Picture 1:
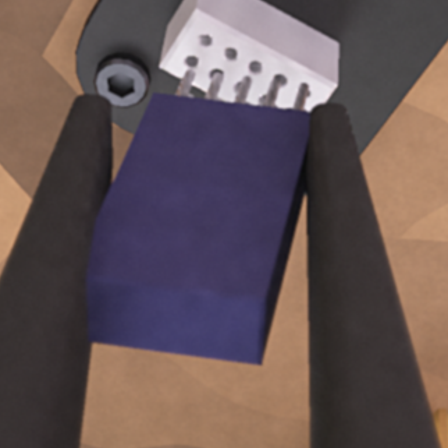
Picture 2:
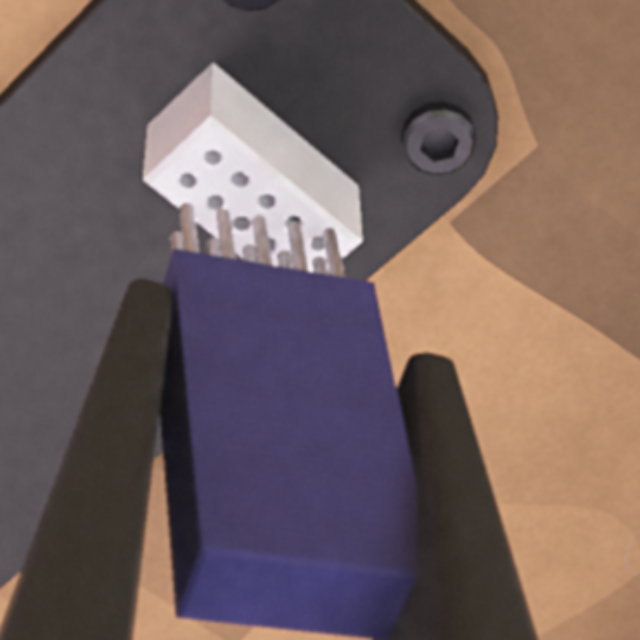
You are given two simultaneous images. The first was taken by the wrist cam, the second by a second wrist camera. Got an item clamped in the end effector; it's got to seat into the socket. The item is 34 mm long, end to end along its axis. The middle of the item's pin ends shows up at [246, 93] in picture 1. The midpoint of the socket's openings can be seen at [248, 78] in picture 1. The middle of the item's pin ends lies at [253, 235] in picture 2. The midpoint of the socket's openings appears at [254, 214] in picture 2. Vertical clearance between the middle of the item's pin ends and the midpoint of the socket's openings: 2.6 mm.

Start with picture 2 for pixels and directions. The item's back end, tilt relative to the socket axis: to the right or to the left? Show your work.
Leading end at [253, 235]
30 mm back along its center line: [299, 552]
If it were straight, that would be at [253, 525]
The difference has a component of 46.5 px to the right
At about 17.35 px/mm, that's 46.5 / 17.35 = 2.7 mm
Its back end leans asin(2.7 / 30) = 5° that way, so its leading end points to the left
=> right
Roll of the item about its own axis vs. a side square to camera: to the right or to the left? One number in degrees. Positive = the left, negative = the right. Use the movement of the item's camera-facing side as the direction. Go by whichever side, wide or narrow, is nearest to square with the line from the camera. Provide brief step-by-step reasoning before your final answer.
Across its leading end, its midline runs from [175, 221] to [330, 248]
Square to the camera, that would run from [174, 245] to [333, 224]
So it's rolled about 22° to the right
=> -22
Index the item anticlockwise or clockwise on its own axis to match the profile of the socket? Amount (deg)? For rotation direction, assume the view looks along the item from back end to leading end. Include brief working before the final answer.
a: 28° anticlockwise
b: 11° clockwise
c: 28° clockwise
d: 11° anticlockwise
Across its leading end, its midline runs from [175, 221] to [330, 248]
Matched to the socket, that would run from [194, 192] to [310, 275]
So it's rolled about 28° anticlockwise
=> c
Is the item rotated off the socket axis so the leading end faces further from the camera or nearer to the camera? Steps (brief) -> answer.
Leading end at [253, 235]
30 mm back along its center line: [299, 552]
If it were straight, that would be at [253, 525]
The difference has a component of 29.5 px further from the camera
At about 12.81 px/mm, that's 29.5 / 12.81 = 2.3 mm
Its back end leans asin(2.3 / 30) = 4° that way, so its leading end points nearer to the camera
=> nearer
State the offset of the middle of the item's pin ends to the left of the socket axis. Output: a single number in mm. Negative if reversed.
0.0
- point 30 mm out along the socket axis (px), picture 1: [223, 290]
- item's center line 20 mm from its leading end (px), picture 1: [203, 216]
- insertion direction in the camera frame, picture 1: [0.04, -0.61, 0.79]
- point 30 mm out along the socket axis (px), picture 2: [253, 495]
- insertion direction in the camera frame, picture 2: [-0.04, -0.66, 0.75]
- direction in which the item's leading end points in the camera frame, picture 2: [-0.13, -0.71, 0.69]
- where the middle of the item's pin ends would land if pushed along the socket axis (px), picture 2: [254, 214]
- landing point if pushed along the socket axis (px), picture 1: [248, 77]
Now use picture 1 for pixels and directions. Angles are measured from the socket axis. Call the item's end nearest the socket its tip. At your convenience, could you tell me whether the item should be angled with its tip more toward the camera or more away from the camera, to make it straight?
Toward
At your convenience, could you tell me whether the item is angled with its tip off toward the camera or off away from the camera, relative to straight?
Away
